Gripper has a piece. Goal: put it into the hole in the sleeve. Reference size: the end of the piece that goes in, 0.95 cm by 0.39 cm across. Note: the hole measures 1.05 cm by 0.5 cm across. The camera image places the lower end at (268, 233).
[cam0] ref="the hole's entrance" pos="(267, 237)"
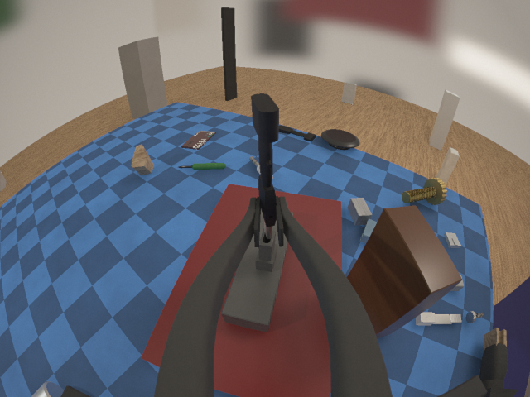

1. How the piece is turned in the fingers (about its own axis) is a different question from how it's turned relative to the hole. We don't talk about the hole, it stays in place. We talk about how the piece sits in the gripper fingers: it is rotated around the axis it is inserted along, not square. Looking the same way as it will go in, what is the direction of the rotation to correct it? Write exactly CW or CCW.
CW
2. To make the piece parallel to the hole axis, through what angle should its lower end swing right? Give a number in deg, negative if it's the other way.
-2
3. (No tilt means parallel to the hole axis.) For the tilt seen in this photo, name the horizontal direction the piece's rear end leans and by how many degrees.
Left, 2°
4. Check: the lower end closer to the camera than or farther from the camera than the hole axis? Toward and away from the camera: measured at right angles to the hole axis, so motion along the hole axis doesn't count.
Farther
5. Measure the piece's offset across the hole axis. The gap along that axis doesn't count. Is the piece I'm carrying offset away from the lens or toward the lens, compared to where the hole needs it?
It's offset away from the lens.
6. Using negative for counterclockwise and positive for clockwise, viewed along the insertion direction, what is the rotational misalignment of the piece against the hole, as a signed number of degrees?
-25°
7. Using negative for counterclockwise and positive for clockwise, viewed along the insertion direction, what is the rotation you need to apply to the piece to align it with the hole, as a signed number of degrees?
+25°
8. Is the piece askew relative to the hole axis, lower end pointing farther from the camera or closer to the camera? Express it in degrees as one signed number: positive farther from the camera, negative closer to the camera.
3
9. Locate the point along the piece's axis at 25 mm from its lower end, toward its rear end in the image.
(267, 209)
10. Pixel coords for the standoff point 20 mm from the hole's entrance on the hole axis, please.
(268, 216)
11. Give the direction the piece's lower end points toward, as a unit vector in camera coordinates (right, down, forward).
[0.03, 0.70, 0.71]
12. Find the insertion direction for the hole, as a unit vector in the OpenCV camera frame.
[-0.01, 0.74, 0.67]
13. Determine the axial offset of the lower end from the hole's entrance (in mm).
0.4
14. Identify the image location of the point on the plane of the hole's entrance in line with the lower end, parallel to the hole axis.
(268, 234)
